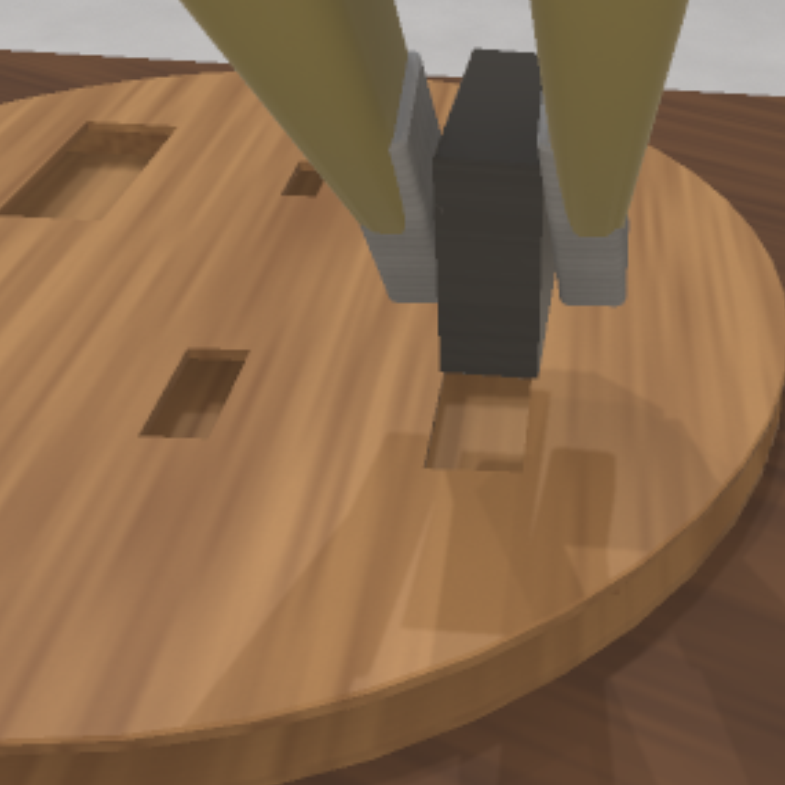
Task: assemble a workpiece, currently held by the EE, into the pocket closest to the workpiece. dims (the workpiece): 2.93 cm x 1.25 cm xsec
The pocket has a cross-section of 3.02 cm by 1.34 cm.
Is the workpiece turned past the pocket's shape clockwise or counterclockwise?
clockwise
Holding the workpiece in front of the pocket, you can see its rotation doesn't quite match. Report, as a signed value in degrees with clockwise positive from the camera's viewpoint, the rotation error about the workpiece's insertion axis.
+3 degrees
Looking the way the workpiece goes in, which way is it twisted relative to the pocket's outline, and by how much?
Clockwise, 3°
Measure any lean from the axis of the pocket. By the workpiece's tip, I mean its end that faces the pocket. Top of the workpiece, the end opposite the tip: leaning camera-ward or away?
Camera-ward
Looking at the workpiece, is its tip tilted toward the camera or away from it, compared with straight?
away
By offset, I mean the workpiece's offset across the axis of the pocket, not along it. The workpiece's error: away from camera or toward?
Toward the camera.
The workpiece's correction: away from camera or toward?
Away from the camera.
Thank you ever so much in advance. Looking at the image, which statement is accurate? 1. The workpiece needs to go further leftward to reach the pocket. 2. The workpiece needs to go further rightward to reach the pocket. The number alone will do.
1
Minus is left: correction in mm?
-2.8 mm
